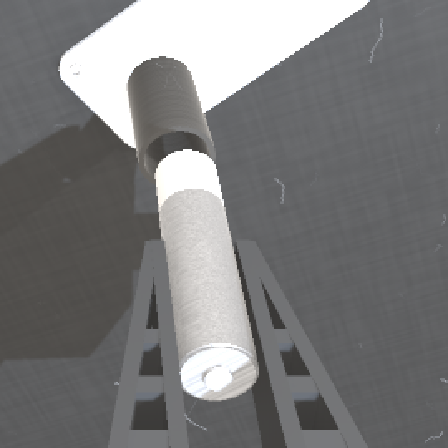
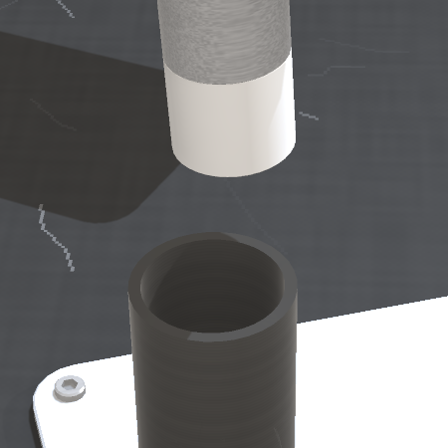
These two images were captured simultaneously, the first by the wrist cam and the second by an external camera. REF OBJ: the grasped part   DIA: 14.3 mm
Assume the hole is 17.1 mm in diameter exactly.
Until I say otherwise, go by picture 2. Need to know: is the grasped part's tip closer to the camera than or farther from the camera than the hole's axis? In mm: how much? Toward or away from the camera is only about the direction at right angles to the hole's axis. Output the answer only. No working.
Farther, 7.5 mm
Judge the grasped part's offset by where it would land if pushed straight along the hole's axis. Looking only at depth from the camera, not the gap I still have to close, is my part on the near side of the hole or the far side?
It's on the far side.
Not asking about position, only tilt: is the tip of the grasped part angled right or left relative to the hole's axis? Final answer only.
Right
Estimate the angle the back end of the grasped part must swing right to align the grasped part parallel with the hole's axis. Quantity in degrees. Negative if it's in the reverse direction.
2.8
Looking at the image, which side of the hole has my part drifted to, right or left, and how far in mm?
Right, 2.8 mm
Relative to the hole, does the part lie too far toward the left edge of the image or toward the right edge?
It lies too far toward the right edge.
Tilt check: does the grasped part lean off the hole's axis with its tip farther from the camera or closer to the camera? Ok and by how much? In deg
Closer, 1.2°
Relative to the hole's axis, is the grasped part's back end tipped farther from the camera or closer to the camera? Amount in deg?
Farther, 1.2°
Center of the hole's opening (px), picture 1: (176, 158)
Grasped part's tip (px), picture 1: (185, 173)
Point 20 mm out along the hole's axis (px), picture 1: (189, 215)
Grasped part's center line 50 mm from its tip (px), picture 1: (217, 374)
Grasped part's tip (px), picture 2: (233, 143)
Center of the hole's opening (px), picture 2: (212, 284)
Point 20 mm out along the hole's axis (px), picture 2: (208, 147)
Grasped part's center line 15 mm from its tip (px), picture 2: (225, 31)
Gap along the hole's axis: 15.0 mm
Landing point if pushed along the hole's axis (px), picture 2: (235, 244)
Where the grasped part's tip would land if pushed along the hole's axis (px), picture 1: (176, 132)
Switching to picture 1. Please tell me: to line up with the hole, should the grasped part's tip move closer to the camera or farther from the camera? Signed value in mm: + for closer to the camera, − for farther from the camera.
-8.0
